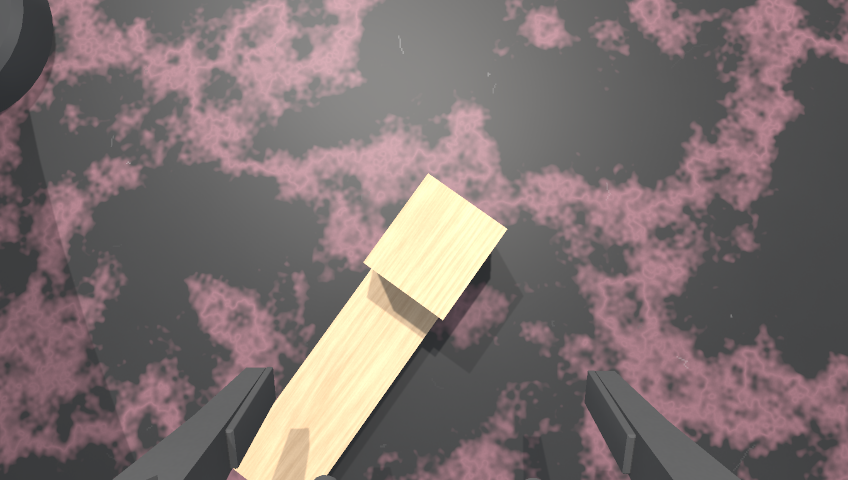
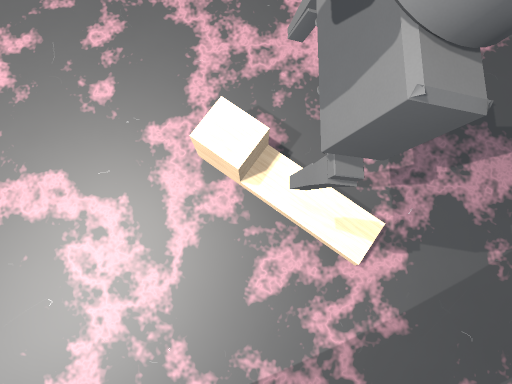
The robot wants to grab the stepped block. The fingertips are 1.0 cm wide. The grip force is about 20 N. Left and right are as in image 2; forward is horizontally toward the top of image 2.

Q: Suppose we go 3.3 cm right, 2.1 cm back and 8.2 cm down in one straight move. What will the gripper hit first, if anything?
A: The stepped block
